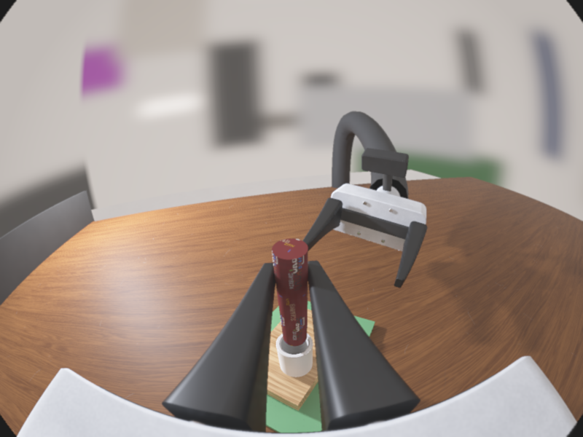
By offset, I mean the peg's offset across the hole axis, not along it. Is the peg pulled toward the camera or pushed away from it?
pushed

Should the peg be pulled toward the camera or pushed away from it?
pulled

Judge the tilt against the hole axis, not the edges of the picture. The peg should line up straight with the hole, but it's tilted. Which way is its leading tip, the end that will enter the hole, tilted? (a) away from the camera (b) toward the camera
a

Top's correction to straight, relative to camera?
6° away from the camera.

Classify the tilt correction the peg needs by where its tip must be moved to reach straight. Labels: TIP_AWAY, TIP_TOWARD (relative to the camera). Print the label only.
TIP_TOWARD
